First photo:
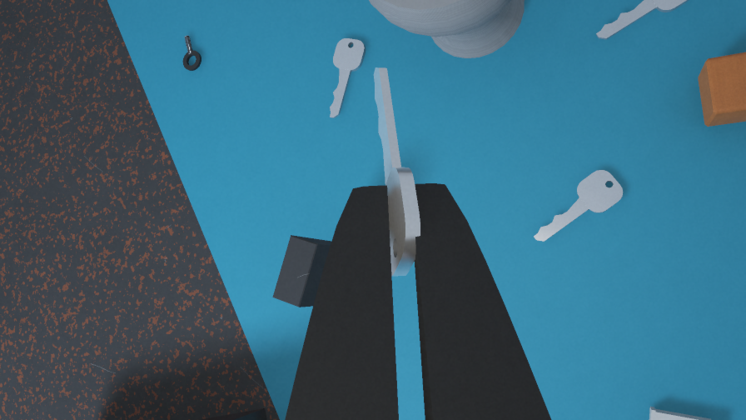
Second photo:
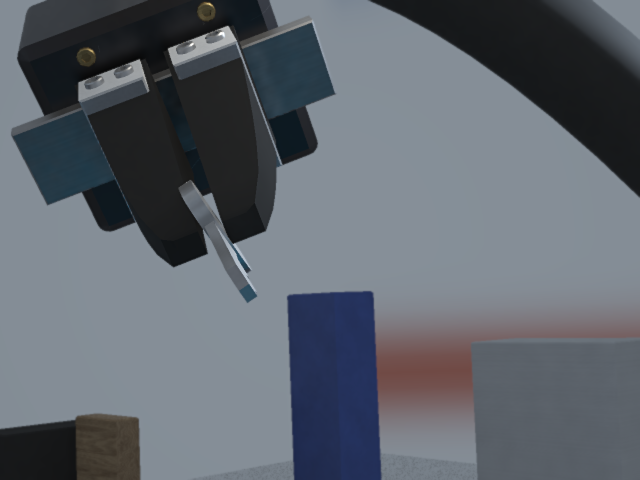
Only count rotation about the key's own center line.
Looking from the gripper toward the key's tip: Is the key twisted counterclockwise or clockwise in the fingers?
clockwise
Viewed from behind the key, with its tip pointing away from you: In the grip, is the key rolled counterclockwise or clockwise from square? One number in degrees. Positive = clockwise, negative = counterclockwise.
12.1
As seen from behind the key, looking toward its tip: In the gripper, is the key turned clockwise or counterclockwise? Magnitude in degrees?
clockwise, 12.1 deg
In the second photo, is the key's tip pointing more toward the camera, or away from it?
toward
